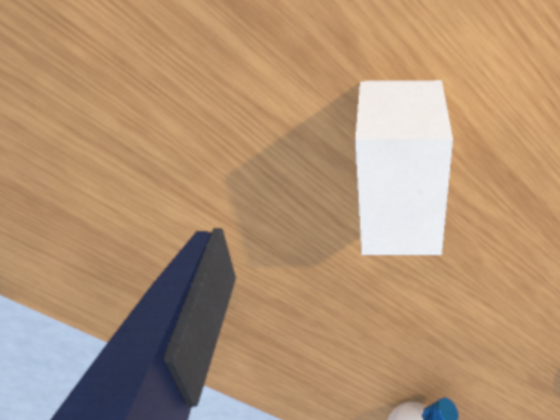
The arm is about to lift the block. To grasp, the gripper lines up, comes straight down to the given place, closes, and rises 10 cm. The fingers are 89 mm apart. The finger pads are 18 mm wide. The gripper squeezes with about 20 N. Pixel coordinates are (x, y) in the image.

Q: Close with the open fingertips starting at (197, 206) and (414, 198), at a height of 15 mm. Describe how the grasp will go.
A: A finger hits the block on the way in.
